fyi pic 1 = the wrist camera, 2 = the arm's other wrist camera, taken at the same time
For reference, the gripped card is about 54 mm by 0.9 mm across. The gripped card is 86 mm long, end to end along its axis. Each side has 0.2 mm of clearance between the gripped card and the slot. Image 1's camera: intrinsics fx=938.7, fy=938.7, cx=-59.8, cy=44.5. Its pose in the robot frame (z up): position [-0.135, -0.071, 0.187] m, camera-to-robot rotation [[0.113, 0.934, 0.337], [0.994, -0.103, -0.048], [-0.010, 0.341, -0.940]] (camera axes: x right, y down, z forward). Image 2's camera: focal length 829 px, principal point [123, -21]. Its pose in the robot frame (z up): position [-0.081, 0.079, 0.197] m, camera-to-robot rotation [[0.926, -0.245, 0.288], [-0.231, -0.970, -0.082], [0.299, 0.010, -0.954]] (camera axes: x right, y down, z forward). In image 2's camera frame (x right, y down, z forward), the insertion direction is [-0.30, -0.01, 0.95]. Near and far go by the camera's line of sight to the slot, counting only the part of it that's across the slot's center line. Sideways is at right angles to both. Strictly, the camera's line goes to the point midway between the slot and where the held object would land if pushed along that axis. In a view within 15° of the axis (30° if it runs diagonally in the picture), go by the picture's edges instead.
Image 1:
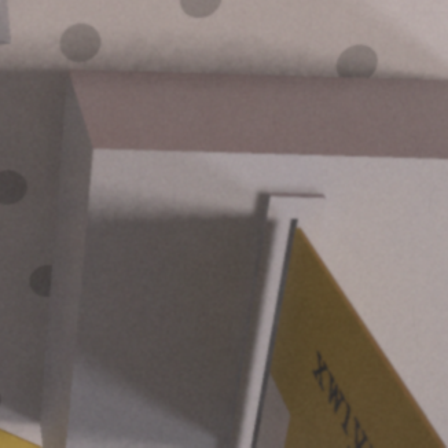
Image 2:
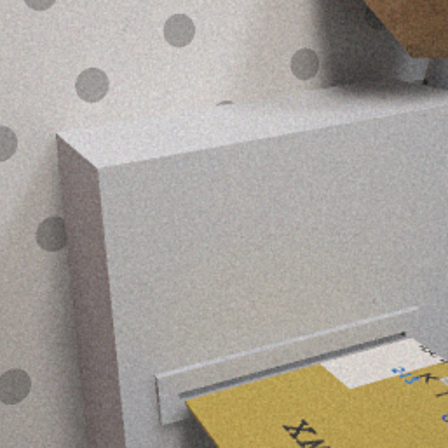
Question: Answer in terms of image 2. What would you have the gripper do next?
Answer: It's lined up and straight, so slide it straight in.

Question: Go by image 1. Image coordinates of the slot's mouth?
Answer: [272, 345]

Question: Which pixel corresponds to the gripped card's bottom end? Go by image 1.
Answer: [274, 354]

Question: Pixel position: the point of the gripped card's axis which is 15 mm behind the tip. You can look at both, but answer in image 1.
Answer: [303, 411]

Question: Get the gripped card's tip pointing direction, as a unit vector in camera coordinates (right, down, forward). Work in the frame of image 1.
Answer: [0.01, -0.34, 0.94]

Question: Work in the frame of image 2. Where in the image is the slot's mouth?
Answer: [297, 364]

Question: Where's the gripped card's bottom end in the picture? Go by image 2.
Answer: [303, 369]

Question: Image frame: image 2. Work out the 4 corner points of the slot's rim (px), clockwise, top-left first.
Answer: [183, 392], [401, 332], [402, 338], [183, 398]

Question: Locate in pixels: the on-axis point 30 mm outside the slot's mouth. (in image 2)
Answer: [381, 440]

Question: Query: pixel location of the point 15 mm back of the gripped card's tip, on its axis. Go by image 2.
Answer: [342, 405]

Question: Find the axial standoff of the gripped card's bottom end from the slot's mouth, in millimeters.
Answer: 2.2 mm

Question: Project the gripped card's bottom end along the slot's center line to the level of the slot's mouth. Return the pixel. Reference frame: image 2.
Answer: [298, 364]

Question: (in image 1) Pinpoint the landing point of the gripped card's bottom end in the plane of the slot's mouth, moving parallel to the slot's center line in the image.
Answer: [271, 346]

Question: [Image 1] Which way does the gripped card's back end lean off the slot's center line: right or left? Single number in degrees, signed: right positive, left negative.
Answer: 0
